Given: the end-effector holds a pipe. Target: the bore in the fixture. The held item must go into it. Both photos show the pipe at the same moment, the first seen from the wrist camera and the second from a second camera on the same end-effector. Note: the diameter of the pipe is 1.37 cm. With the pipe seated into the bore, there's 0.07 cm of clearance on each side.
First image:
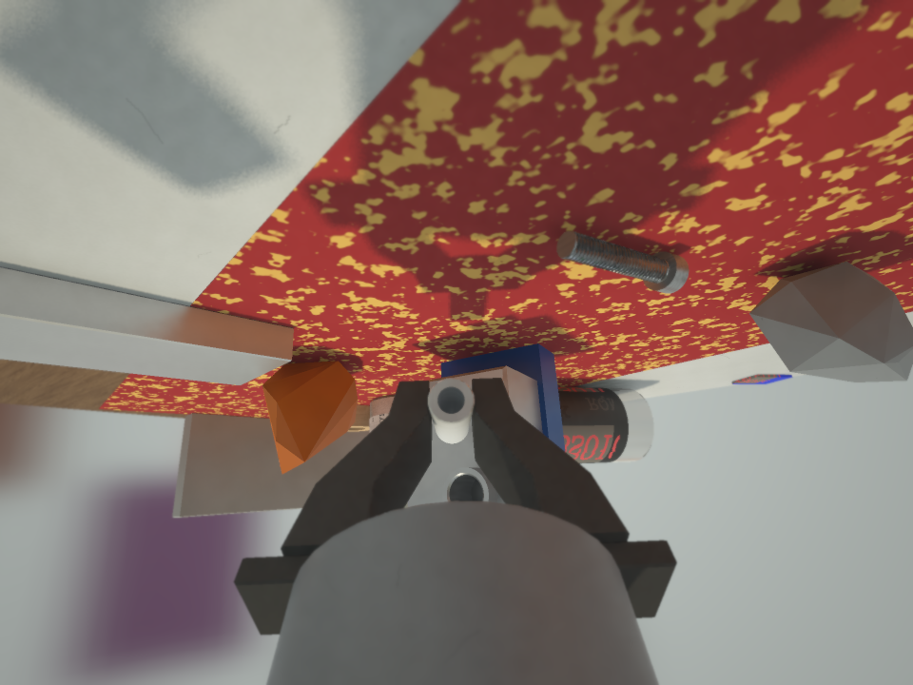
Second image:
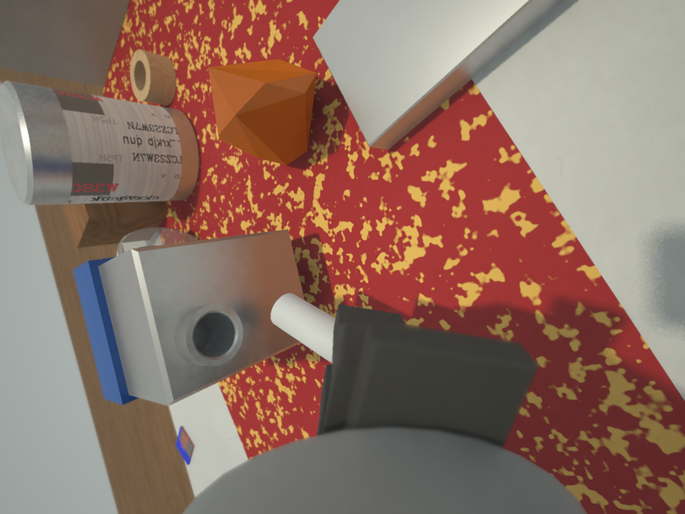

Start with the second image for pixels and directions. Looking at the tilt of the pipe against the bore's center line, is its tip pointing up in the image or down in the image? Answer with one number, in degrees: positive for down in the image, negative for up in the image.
-29
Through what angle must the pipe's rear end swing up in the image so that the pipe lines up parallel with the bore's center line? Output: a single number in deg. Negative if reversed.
29
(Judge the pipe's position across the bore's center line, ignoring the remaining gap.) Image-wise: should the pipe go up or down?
Down
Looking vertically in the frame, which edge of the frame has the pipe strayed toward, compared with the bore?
The top edge
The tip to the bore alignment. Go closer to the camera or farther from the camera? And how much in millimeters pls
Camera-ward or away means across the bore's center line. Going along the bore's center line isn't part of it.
25.5 mm closer
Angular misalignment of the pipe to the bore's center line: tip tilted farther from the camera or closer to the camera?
Closer
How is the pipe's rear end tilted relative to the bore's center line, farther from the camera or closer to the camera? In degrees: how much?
8 degrees farther
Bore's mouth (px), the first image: [464, 494]
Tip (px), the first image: [452, 426]
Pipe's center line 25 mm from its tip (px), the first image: [451, 416]
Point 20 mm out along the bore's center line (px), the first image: [438, 496]
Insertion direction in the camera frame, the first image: [0.49, 0.24, 0.84]
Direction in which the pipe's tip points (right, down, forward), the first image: [0.00, 0.32, 0.95]
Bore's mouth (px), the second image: [216, 334]
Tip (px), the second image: [284, 309]
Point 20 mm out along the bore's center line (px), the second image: [249, 333]
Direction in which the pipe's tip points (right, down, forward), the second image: [-0.76, -0.34, 0.55]
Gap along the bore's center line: 5.6 mm
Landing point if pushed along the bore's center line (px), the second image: [275, 310]
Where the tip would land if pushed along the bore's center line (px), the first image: [458, 427]
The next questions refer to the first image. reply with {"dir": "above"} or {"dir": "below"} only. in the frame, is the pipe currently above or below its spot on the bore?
{"dir": "above"}
